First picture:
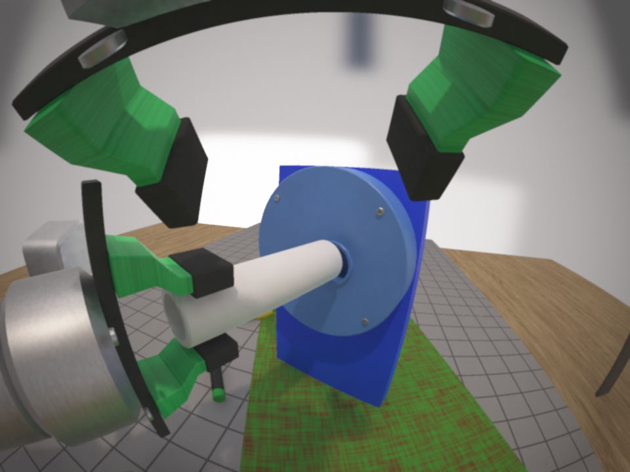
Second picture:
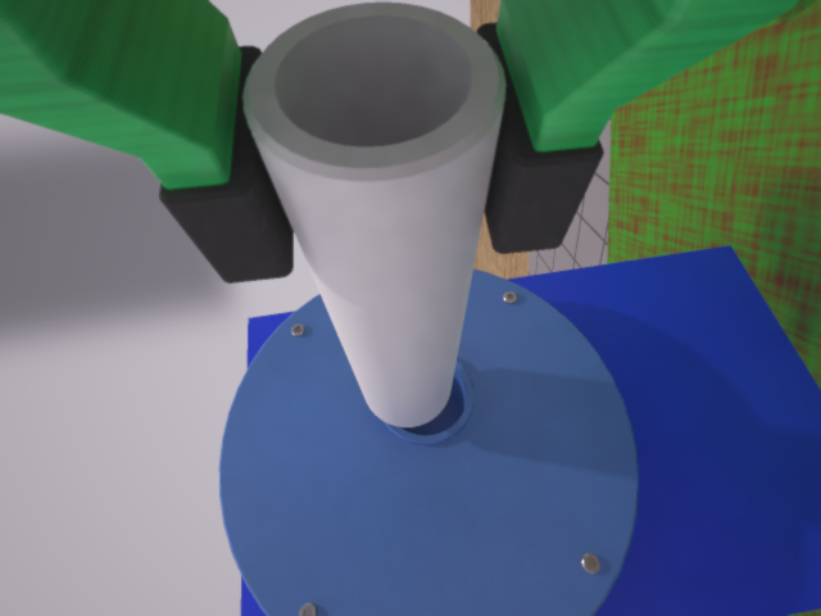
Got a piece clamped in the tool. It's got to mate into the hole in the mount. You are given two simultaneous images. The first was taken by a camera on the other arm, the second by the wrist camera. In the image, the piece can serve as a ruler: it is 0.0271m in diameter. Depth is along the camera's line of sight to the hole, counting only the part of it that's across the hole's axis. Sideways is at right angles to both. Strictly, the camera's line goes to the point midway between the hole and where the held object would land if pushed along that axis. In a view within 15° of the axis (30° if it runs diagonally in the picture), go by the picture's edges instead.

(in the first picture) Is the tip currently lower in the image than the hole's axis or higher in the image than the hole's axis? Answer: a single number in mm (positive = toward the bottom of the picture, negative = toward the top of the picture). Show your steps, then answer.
Tip at (324, 260), hole at (331, 263)
Gap along the axis ≈ 10.3 mm
Pushed straight in, it lands at (332, 256)
Its miss has a component of 5.7 px toward the top of the picture
Scale that way ≈ 1.43 px/mm
Offset = 5.7 / 1.43 = 4.0 mm
So: -4.0
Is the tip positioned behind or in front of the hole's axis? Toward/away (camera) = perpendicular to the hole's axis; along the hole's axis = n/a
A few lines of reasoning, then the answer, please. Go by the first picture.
The first picture: tip at (324, 260), hole at (331, 263)
The second picture: tip at (407, 382), hole at (425, 393)
Let g be the gap along the axis, d the offset away from the first picture's camera, and s the offset downward in the first picture
s ≈ -4.0 mm
In the first picture it looks 2.8 mm out along the axis: 0.58 g + 0.82 d + 0.02 s = 2.8
In the second picture it looks 3.2 mm out along the axis: 0.31 g - 0.7 d + 0.65 s = 3.2
Solving: g = 10.3 mm, d = -3.7 mm
So: In front
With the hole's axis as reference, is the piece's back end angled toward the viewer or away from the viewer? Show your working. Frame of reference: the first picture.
Tip at (324, 260)
50 mm back along its center line: (269, 282)
If it were straight, that would be at (271, 283)
The difference has a component of 2.1 px away from the viewer
At about 1.25 px/mm, that's 2.1 / 1.25 = 1.7 mm
Its back end leans asin(1.7 / 50) = 2° that way, so its tip points toward the viewer
So: Away
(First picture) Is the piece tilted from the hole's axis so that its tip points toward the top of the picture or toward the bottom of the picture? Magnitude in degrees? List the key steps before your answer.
Tip at (324, 260)
50 mm back along its center line: (269, 282)
If it were straight, that would be at (271, 283)
The difference has a component of 1.8 px toward the top of the picture
At about 1.94 px/mm, that's 1.8 / 1.94 = 0.9 mm
Its back end leans asin(0.9 / 50) = 1° that way, so its tip points toward the bottom of the picture
So: Down, 1°
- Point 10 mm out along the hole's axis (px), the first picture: (323, 267)
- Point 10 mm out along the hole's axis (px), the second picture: (424, 382)
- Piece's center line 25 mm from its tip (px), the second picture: (403, 353)
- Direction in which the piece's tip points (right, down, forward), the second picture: [0.03, 0.45, 0.89]
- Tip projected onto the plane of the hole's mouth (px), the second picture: (408, 393)
